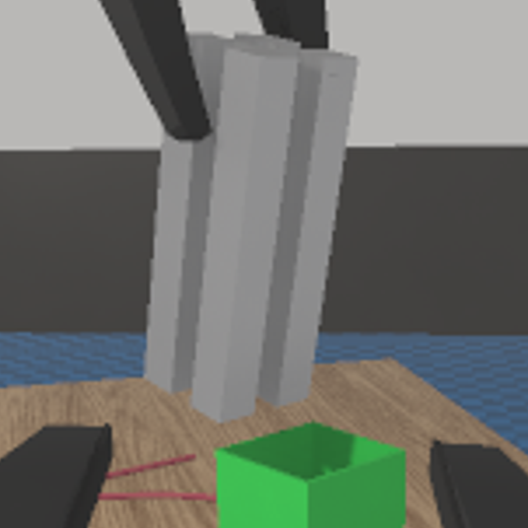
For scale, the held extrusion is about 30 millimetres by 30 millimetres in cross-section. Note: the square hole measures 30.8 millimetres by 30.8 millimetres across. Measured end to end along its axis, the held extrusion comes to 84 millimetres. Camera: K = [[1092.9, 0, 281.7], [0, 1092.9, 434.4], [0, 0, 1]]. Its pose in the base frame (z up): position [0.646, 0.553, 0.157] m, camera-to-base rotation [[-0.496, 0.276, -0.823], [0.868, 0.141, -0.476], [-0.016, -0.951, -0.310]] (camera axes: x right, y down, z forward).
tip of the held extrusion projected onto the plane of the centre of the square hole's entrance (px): (227, 432)
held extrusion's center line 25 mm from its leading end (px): (236, 296)
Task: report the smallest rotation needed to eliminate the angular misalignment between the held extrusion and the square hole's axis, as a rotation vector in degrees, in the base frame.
[11, -3, 0]
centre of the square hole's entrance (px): (310, 449)
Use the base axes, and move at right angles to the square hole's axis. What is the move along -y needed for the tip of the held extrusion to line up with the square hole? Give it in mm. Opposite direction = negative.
-26.0
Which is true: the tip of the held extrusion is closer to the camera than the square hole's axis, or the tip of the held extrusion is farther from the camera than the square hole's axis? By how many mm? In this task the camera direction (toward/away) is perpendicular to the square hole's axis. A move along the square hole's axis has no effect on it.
Hard to tell from this view: probably between 14.0 mm farther and 25.0 mm farther. I'd look again from closer, or from another side.
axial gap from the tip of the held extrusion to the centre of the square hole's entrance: 11.8 mm
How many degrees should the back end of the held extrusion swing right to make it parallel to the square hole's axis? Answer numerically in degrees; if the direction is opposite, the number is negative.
-8
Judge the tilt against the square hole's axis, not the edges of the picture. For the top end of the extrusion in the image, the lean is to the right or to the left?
right
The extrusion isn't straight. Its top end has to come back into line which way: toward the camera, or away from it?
away
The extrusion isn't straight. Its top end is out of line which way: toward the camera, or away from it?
toward
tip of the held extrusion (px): (226, 388)
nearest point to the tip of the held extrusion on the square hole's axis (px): (310, 403)
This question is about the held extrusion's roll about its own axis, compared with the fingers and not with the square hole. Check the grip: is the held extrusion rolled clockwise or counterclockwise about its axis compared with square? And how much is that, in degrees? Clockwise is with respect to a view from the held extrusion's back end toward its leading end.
1° counterclockwise
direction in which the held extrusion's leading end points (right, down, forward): [-0.12, 0.89, 0.44]
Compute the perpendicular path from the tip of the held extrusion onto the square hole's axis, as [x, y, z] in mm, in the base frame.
[2.9, 26.0, 0.0]
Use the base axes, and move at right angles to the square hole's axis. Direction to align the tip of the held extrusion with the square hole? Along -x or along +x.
+x
